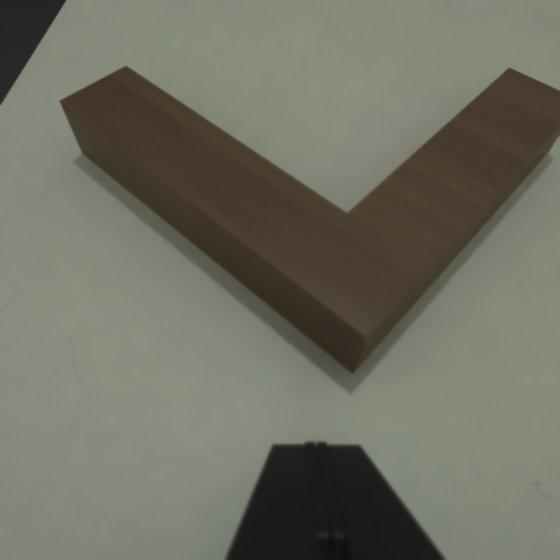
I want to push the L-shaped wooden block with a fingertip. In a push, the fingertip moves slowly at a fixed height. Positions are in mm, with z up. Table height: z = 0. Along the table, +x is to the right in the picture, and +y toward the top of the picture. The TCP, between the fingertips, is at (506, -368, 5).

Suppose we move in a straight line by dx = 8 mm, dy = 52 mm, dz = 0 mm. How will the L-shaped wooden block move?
It slides, and turns counterclockwise by about 10° (seen from above).

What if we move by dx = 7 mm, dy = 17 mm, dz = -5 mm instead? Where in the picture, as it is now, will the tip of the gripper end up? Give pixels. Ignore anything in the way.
(337, 393)

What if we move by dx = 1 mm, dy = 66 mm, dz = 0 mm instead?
(309, 230)
